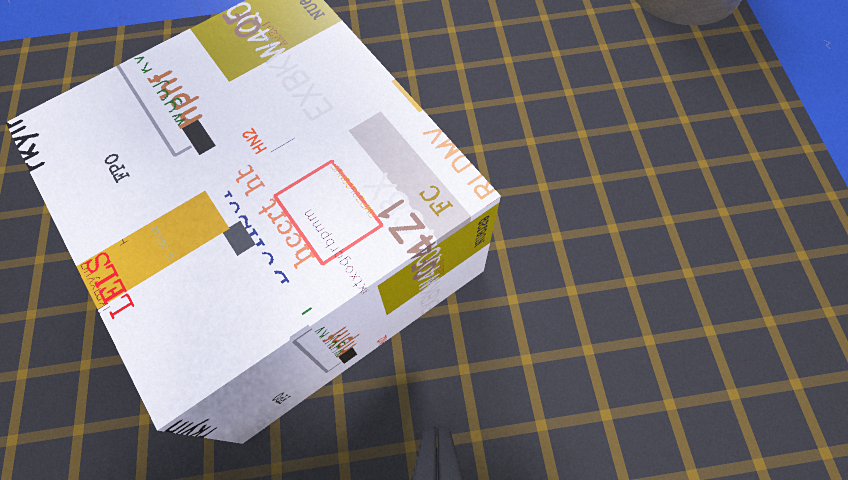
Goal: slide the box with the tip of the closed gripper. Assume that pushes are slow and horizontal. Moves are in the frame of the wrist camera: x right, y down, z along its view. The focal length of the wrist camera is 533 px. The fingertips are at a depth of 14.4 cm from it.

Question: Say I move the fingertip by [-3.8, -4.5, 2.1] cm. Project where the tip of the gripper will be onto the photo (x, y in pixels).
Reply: [312, 261]

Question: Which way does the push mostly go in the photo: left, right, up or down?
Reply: up

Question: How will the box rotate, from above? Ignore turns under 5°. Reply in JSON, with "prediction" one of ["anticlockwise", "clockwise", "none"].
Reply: {"prediction": "none"}
